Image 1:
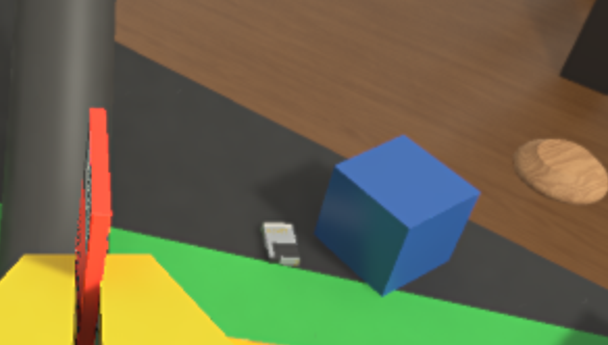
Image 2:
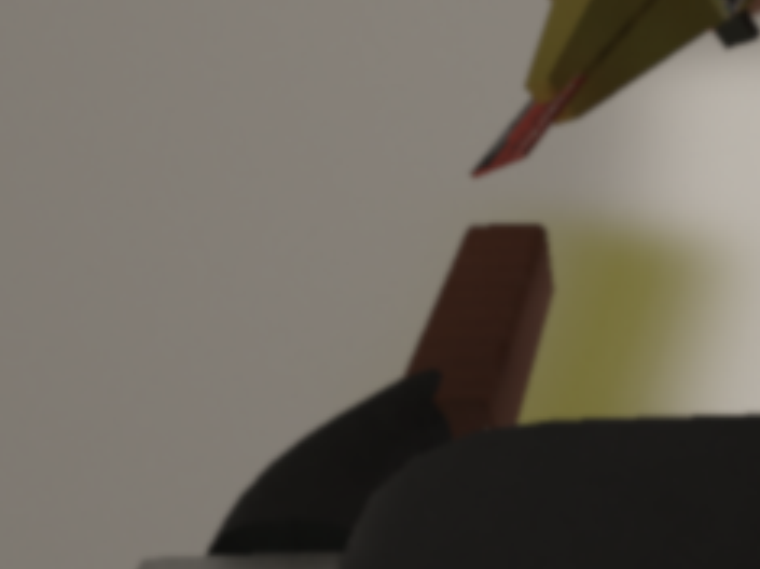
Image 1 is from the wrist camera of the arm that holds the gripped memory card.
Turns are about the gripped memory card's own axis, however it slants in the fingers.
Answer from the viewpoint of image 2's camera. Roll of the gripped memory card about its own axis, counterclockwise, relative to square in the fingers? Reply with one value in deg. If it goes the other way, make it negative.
6
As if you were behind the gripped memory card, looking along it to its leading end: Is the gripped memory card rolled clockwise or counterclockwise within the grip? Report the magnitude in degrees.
Clockwise, 6 deg
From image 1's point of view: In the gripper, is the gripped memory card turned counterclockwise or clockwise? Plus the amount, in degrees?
Clockwise, 6 deg
